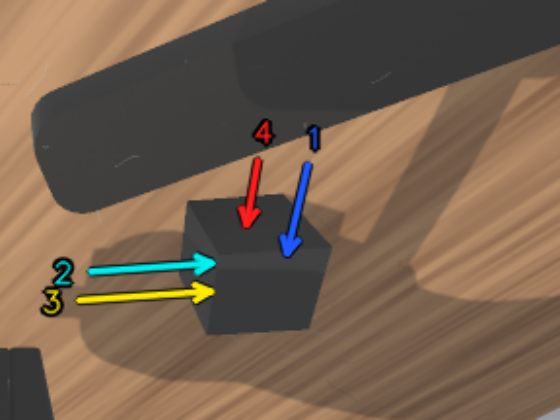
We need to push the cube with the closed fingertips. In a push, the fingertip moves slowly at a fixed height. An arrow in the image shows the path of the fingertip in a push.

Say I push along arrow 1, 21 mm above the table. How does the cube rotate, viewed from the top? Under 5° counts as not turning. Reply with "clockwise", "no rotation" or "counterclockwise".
clockwise

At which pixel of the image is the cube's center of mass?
(245, 262)

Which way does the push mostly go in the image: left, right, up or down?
down
